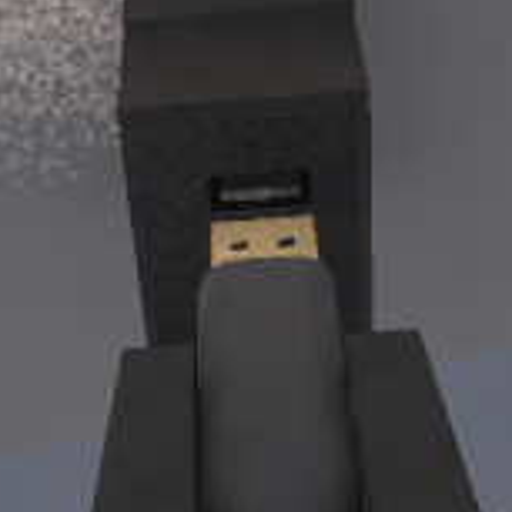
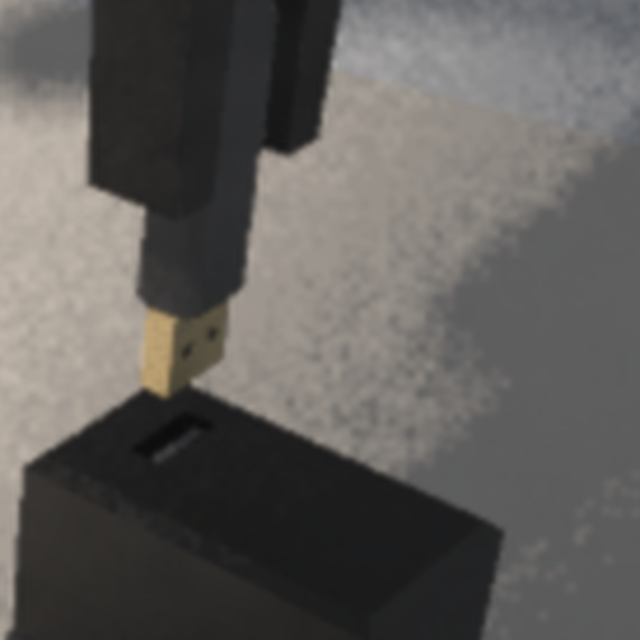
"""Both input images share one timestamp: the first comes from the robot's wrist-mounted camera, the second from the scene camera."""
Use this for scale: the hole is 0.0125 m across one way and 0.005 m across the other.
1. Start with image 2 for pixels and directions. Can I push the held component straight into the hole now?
Yes. It's lined up and straight, so slide it straight in.
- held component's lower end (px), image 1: (262, 234)
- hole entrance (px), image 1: (259, 190)
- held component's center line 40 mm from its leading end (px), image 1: (277, 457)
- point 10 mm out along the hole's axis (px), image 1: (262, 233)
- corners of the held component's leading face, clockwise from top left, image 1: (210, 222), (313, 214), (314, 247), (213, 254)
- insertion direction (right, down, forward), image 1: [0.01, -0.61, 0.79]
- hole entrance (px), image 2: (172, 437)
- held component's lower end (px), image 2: (181, 373)
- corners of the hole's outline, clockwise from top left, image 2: (127, 449), (185, 410), (217, 425), (159, 465)
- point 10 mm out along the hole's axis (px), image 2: (179, 372)
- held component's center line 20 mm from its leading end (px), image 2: (196, 234)
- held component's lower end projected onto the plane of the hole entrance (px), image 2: (174, 438)
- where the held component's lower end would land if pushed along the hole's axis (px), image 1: (259, 192)

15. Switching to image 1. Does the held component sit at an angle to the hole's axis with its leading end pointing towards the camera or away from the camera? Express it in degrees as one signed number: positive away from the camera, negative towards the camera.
0.0
